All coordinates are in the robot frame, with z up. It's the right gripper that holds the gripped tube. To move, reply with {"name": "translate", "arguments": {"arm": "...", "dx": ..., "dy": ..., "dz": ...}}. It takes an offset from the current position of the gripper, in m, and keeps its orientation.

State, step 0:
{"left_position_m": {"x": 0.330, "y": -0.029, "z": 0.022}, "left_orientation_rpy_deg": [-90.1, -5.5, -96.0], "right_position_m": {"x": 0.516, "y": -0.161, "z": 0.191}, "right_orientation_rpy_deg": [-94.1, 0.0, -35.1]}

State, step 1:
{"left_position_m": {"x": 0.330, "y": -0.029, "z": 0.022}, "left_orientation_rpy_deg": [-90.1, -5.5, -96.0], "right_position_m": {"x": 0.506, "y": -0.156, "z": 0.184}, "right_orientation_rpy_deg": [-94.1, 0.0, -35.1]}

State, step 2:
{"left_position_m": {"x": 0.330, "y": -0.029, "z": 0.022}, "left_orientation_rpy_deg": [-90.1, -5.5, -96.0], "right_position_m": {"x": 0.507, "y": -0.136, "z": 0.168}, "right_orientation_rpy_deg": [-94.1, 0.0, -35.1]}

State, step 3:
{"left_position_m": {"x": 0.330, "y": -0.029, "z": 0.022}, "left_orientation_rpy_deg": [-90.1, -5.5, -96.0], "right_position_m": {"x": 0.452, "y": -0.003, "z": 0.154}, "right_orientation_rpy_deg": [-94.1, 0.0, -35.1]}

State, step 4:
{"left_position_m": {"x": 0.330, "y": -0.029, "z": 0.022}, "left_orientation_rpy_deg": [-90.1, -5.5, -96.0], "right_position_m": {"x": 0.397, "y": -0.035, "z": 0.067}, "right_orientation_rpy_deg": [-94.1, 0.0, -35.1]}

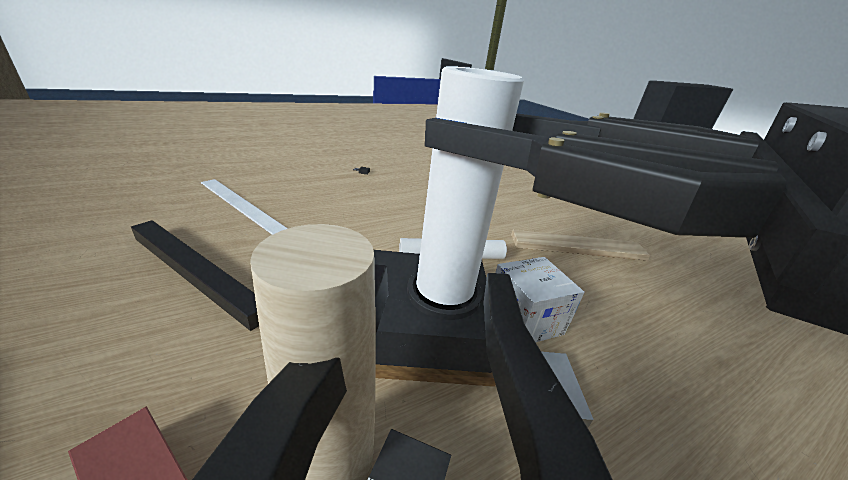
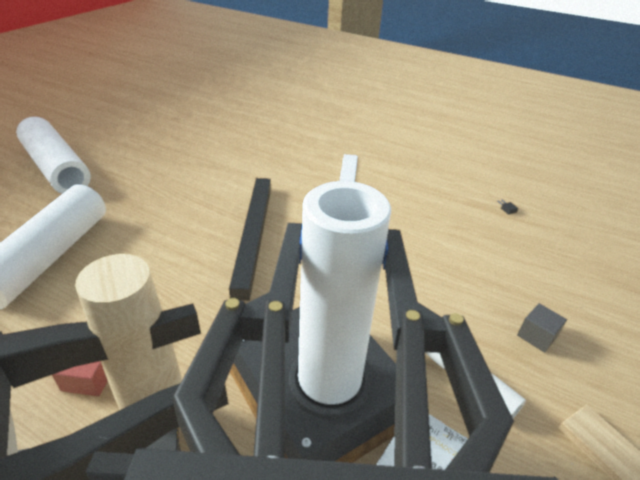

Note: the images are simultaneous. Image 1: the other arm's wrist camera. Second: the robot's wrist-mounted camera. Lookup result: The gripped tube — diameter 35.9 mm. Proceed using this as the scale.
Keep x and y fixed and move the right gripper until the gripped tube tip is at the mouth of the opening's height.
{"name": "translate", "arguments": {"arm": "right", "dx": 0.000, "dy": 0.000, "dz": -0.002}}
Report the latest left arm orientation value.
[-90.1, -5.5, -96.0]
